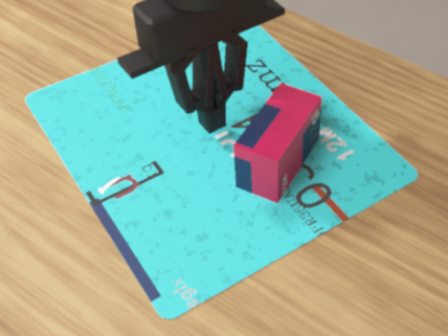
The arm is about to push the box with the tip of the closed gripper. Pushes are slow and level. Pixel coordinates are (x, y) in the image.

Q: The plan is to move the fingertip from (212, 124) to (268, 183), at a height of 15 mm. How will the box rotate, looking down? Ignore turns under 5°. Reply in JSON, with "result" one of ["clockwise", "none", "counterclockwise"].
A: {"result": "counterclockwise"}
